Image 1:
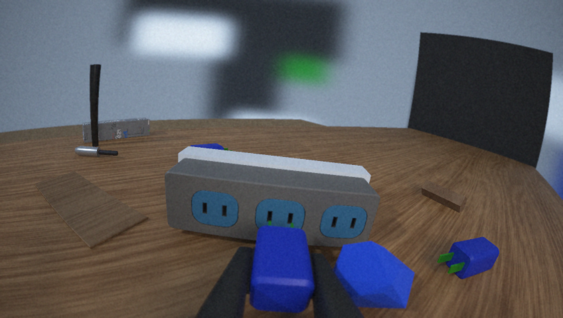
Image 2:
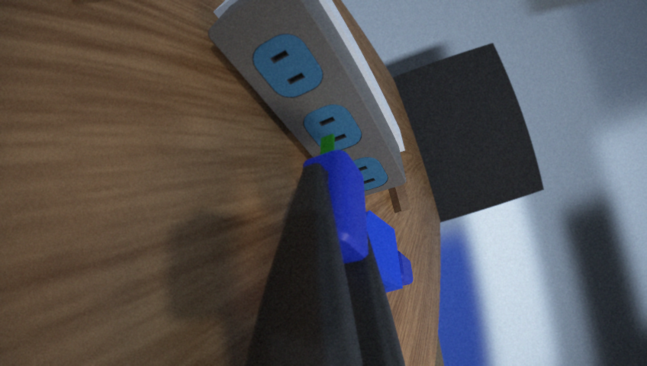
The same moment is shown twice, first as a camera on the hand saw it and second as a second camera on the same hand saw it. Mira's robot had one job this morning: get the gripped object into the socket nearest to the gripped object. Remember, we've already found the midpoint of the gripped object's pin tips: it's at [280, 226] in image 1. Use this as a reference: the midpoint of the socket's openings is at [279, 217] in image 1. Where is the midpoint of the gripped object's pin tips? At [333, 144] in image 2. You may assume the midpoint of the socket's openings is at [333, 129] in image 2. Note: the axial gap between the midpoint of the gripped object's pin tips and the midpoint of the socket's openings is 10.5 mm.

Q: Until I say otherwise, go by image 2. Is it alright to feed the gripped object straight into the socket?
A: Yes. It's lined up and straight, so push it straight in.

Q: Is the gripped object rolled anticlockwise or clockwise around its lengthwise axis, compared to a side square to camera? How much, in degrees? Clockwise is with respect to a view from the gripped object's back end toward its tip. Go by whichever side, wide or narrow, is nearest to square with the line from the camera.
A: anticlockwise, 27 deg
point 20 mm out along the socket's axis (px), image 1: [280, 235]
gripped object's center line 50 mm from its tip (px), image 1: [280, 289]
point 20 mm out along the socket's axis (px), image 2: [333, 159]
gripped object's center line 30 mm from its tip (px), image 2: [333, 196]
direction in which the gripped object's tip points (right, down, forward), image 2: [0.02, -0.80, 0.60]
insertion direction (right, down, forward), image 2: [0.01, -0.79, 0.61]
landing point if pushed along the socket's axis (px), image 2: [333, 130]
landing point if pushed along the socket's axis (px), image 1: [280, 217]

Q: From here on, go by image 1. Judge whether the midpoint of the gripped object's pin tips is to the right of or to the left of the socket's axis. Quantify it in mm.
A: 0 mm
